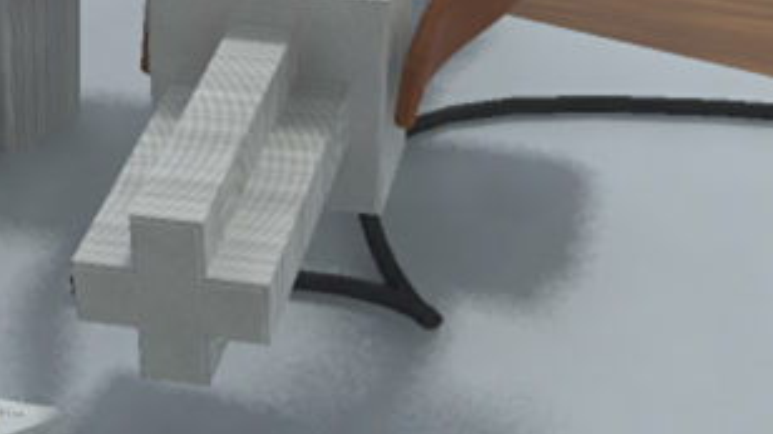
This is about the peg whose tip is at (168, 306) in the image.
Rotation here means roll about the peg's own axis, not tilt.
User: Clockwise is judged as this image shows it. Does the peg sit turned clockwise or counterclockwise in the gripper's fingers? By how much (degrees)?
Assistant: counterclockwise, 7°
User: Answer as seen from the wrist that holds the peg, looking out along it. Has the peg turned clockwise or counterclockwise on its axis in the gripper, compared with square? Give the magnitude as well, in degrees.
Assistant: clockwise, 7°
